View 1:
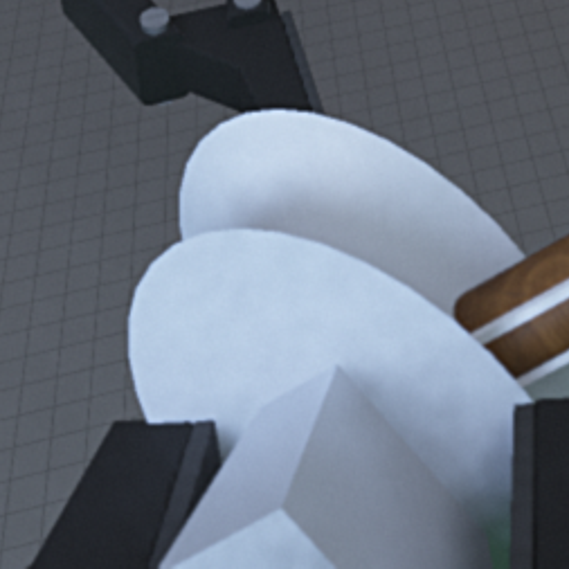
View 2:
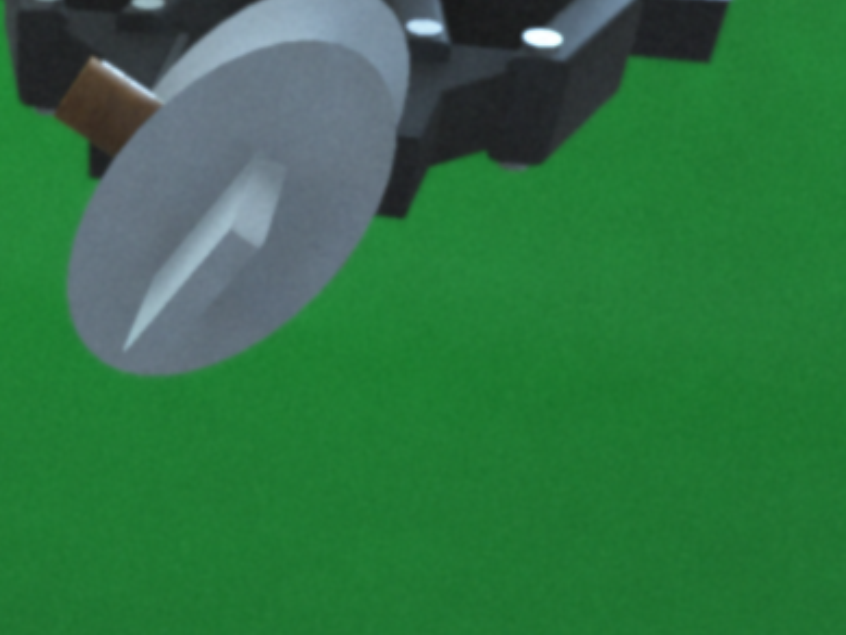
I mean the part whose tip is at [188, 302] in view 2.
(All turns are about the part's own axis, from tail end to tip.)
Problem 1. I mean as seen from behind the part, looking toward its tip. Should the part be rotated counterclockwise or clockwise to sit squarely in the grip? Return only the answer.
clockwise
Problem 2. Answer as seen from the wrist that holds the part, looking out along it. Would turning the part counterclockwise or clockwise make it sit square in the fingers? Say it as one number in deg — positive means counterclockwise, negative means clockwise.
-30
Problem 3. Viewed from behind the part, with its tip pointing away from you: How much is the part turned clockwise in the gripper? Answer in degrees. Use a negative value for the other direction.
-30
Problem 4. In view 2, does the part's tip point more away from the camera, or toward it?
toward
